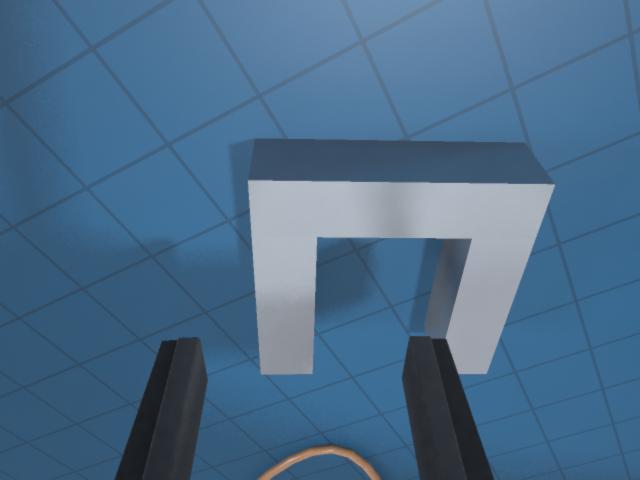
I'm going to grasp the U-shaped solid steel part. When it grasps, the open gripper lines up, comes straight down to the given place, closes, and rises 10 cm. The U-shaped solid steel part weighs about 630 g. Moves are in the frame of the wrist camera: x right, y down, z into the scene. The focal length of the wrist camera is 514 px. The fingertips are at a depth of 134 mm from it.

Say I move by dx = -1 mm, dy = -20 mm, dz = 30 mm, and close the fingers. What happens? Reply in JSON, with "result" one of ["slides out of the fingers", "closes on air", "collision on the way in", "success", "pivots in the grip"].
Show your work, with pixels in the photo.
Open fingertips: (222, 272) and (386, 272)
Their height above the table: 11 mm
Way in: clear.
The fingers overlap it by 12 mm from their tips.
Width at the pads: 17 mm
Once gripped, the pads press on it head-on.
Weight: about 630 g
Center of mass: (384, 252), 32 mm horizontally from the middle of where it's gripped
The pads can hold that.
Answer: {"result": "success"}

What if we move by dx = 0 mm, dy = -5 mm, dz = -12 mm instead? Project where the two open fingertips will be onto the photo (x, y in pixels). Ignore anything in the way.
(193, 349) and (413, 347)

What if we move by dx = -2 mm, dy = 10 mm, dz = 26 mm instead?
(218, 371) and (385, 369)

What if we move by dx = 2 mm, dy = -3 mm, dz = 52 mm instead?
(242, 316) and (386, 315)

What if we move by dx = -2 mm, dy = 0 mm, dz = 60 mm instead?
(234, 321) and (372, 321)

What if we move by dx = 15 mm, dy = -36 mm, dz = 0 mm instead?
(262, 219) and (462, 219)
